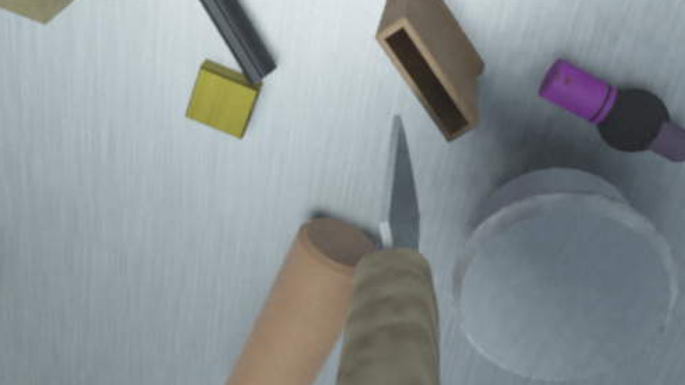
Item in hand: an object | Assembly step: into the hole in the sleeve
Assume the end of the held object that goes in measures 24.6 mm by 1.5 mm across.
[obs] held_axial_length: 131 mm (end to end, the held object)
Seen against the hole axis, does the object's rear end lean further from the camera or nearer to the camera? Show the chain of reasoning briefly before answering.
If it were straight, the object would be seen about 25° from end-on
It's seen about 20° from end-on
Its rear end leans 25 - 20 = 5° nearer to the camera, so its leading end points further from the camera
So: nearer
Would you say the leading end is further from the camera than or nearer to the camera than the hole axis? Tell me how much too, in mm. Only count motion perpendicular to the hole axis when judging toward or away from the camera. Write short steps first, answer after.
Leading end at (408, 154), hole at (427, 82)
Gap along the axis ≈ 9.2 mm
Pushed straight in, it lands at (410, 138)
Its miss has a component of 57.5 px further from the camera
Scale that way ≈ 3.91 px/mm
Offset = 57.5 / 3.91 = 14.7 mm
So: 14.7 mm further
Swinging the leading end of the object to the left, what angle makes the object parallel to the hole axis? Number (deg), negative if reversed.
-1
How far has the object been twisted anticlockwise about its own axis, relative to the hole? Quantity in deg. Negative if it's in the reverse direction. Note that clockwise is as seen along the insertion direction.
-23
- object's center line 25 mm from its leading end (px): (404, 195)
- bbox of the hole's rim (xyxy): [383, 26, 469, 135]
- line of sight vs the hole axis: 21°
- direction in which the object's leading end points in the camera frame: [0.08, -0.43, 0.90]
